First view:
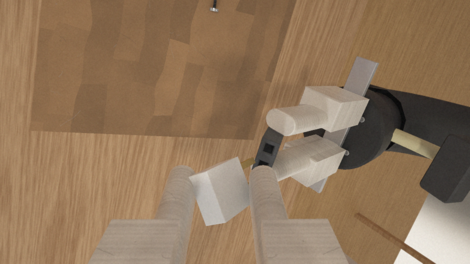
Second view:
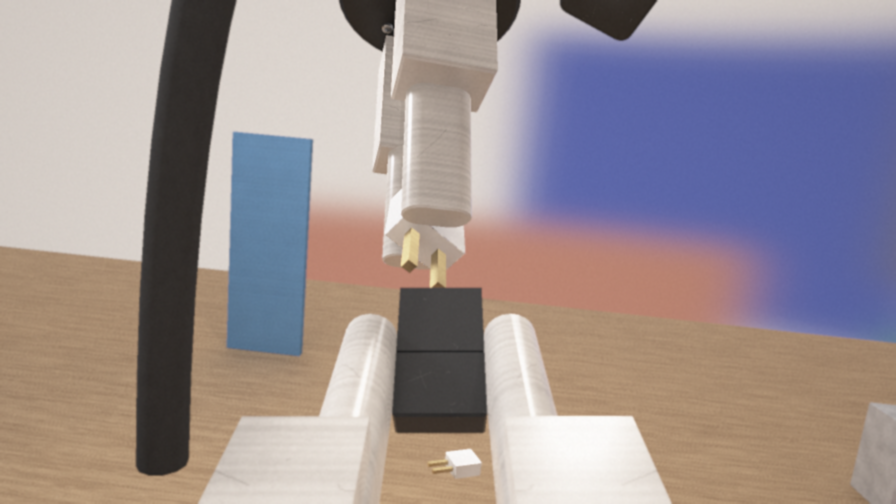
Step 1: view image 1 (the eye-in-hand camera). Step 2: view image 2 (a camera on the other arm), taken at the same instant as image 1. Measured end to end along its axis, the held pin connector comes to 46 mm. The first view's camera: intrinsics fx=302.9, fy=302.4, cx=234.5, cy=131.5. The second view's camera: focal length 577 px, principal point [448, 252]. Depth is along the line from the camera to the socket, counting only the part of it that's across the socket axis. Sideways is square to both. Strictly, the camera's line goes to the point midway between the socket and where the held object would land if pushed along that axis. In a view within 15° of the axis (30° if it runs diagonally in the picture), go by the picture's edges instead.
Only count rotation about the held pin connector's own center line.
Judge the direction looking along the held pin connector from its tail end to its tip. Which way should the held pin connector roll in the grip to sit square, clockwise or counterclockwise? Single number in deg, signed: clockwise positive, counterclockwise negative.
26
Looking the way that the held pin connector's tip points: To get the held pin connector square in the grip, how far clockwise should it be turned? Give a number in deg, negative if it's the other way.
26
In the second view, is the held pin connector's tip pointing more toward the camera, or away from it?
Toward
